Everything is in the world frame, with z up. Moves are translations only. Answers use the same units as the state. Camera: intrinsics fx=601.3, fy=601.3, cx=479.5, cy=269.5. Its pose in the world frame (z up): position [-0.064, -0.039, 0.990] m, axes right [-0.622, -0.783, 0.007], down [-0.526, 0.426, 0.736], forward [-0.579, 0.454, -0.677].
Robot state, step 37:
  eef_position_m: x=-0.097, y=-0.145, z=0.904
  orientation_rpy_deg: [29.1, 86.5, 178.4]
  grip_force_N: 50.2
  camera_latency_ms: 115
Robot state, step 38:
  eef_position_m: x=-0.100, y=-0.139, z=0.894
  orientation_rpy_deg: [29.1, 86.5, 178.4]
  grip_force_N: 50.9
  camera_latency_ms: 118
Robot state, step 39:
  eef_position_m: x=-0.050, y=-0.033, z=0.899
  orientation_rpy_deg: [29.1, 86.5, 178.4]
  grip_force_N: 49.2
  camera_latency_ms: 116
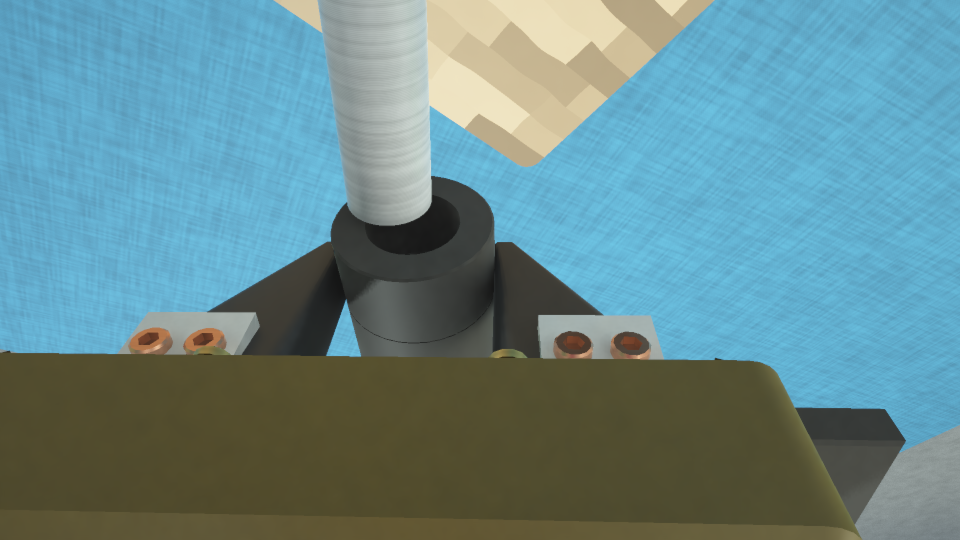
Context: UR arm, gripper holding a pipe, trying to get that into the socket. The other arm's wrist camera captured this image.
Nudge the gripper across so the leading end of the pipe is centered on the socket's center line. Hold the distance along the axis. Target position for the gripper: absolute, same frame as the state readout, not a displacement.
x=-0.053, y=-0.037, z=0.904
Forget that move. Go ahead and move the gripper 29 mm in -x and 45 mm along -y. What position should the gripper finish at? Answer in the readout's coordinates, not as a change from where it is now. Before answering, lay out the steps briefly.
Now at x=-0.050, y=-0.033, z=0.899
Move by x=-0.029, y=-0.045, z=0.000
x: -0.050 - 0.029 = -0.079
y: -0.033 - 0.045 = -0.078
z: 0.899 + 0.000 = 0.899
=> x=-0.079, y=-0.078, z=0.899
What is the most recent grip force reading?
49.2 N
